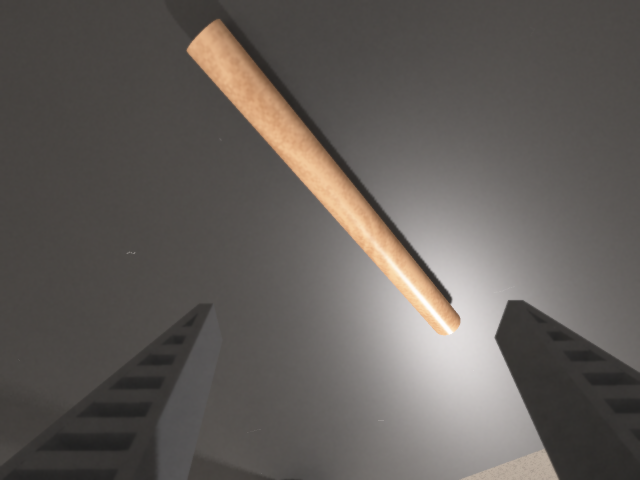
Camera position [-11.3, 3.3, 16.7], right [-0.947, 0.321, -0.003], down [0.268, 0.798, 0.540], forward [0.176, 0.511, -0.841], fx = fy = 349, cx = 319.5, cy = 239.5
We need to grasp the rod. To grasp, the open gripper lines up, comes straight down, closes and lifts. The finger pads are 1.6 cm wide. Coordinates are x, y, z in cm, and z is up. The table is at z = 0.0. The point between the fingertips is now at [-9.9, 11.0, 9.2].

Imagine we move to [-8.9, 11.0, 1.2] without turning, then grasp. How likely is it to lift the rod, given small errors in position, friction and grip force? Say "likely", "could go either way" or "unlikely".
unlikely
